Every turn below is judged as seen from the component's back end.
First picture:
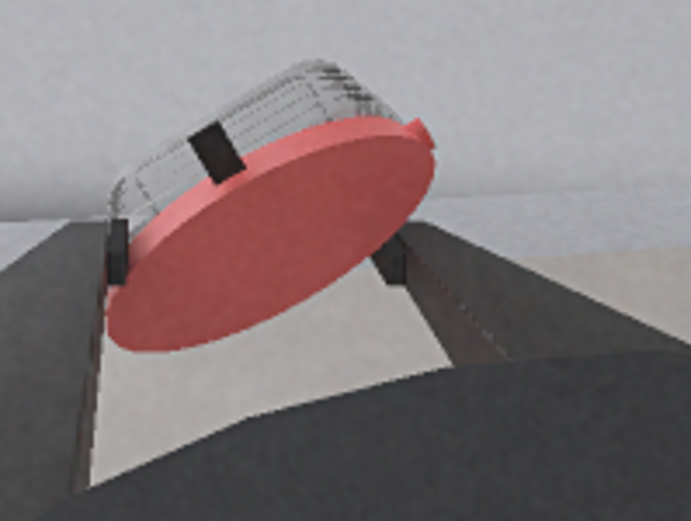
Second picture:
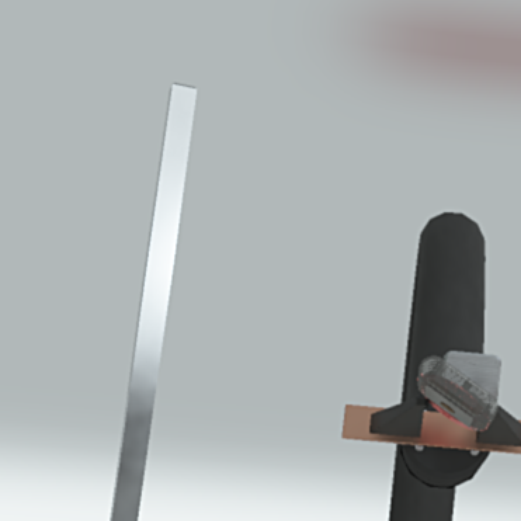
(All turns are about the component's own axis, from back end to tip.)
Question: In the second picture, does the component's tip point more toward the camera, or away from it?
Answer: toward
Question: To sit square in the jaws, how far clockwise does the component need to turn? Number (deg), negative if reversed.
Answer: 31
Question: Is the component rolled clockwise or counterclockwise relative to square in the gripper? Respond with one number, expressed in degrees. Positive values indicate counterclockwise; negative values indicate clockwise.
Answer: 31
